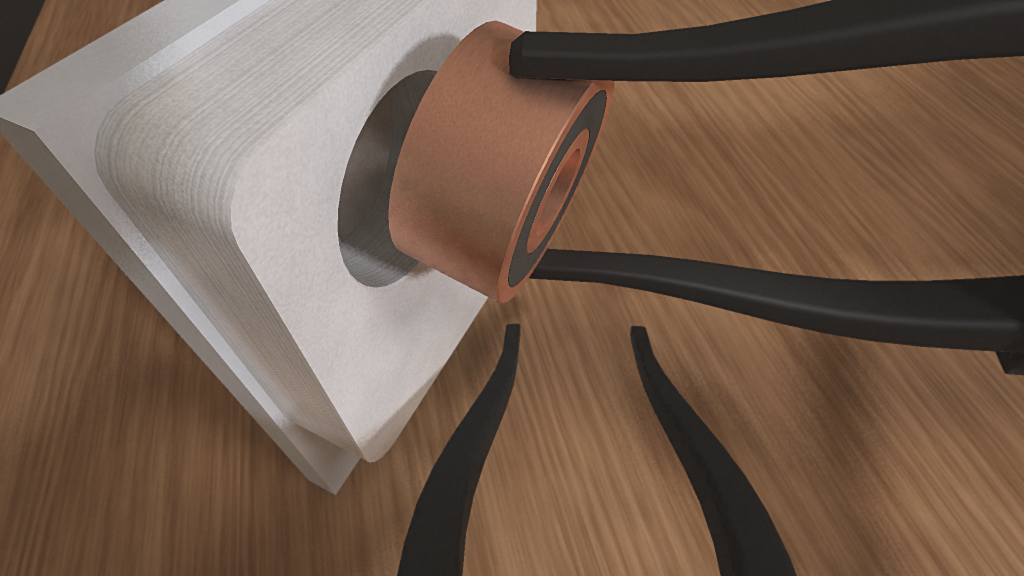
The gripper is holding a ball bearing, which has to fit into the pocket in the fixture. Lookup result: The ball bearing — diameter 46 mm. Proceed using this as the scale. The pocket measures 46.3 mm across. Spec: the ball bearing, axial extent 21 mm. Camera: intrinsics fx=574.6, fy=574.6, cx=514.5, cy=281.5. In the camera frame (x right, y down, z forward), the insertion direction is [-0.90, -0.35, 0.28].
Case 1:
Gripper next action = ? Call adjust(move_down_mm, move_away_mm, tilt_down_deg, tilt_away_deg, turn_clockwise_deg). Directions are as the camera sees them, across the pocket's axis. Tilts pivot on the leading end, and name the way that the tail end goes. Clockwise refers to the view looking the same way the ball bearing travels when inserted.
adjust(10.6, 8.2, -7, -6, 0)
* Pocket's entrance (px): [411, 185]
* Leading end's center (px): [458, 145]
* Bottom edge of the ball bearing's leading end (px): [410, 253]
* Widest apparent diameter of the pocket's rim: 223 px
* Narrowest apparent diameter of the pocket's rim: 112 px

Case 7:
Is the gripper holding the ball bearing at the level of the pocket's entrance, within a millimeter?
No
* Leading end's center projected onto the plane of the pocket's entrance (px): [407, 128]
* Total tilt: 9.3°
